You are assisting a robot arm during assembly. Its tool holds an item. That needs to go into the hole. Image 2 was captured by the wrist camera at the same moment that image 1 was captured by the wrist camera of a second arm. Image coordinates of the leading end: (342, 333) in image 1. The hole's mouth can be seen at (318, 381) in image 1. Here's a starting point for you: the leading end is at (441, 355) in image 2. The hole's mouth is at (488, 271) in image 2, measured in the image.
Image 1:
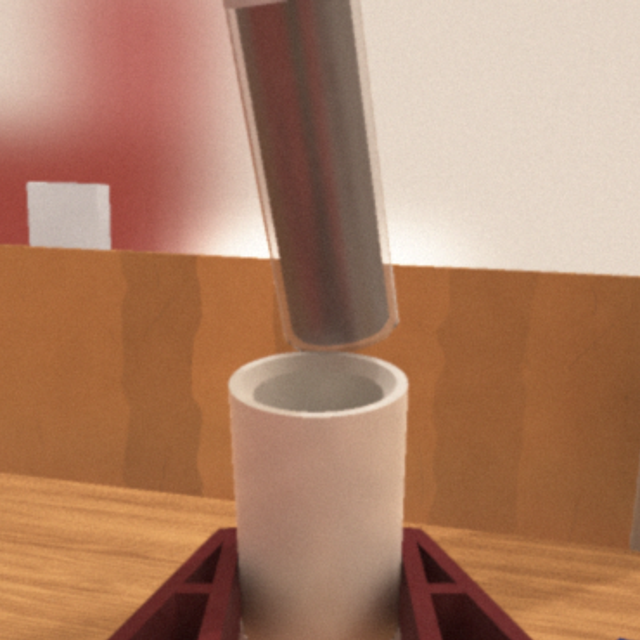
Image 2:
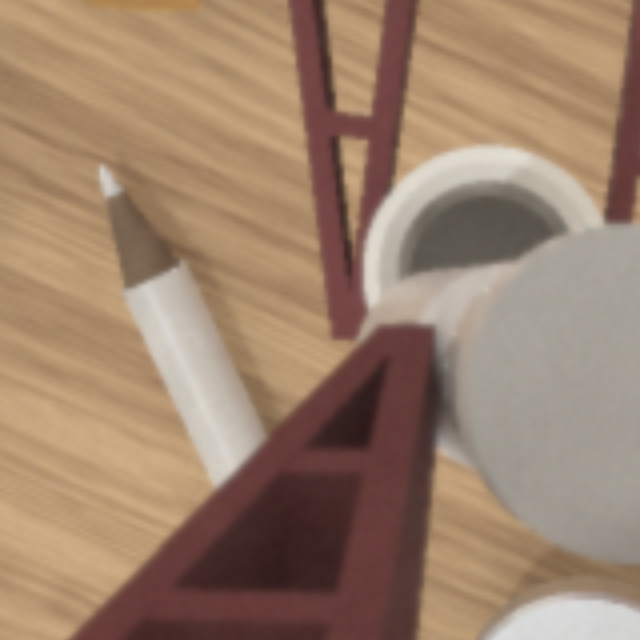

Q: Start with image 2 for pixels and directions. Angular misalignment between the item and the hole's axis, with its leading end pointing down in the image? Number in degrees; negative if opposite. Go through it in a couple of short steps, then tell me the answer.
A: Leading end at (441, 355)
50 mm back along its center line: (527, 372)
If it were straight, that would be at (427, 374)
The difference has a component of 2.2 px up in the image
At about 13.34 px/mm, that's 2.2 / 13.34 = 0.2 mm
Its rear end leans asin(0.2 / 50) = 0° that way
So: 0
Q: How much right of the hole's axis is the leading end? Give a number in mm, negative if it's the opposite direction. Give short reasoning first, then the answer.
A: Leading end at (441, 355), hole at (488, 271)
Gap along the axis ≈ 3.8 mm
Pushed straight in, it lands at (441, 354)
Its miss has a component of 47.0 px left
Scale that way ≈ 10.13 px/mm
Offset = 47.0 / 10.13 = 4.6 mm
So: -4.6
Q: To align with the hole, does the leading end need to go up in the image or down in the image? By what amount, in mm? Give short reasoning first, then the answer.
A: Leading end at (441, 355), hole at (488, 271)
Gap along the axis ≈ 3.8 mm
Pushed straight in, it lands at (441, 354)
Its miss has a component of 83.2 px down in the image
Scale that way ≈ 10.13 px/mm
Offset = 83.2 / 10.13 = 8.2 mm
So: 8.2 mm up
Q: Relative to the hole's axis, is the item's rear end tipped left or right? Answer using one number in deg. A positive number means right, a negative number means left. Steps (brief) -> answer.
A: Leading end at (441, 355)
50 mm back along its center line: (527, 372)
If it were straight, that would be at (427, 374)
The difference has a component of 99.7 px right
At about 13.35 px/mm, that's 99.7 / 13.35 = 7.5 mm
Its rear end leans asin(7.5 / 50) = 9° that way, so its leading end points left
So: +9
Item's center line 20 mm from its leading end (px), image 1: (320, 192)
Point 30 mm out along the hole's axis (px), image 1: (316, 152)
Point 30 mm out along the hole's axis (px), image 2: (489, 268)
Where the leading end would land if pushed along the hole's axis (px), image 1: (342, 359)
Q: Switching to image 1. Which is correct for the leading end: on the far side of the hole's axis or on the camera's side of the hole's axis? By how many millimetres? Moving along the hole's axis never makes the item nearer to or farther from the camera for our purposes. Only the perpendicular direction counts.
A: 8.8 mm to the far side
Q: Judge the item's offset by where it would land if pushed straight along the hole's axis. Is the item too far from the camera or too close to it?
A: Too far from the camera, by 8.8 mm.
